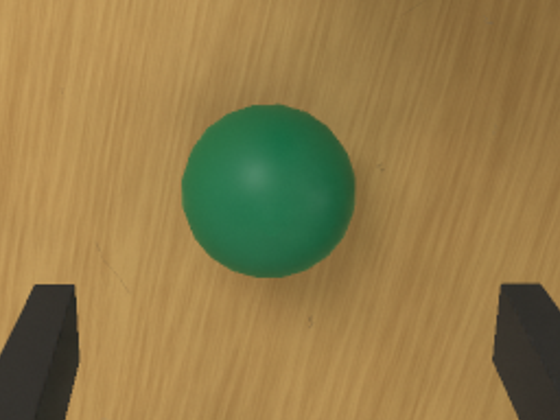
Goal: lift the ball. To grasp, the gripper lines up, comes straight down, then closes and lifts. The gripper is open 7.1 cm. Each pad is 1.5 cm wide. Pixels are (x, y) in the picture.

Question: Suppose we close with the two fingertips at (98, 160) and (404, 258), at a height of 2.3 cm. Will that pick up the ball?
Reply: Yes.
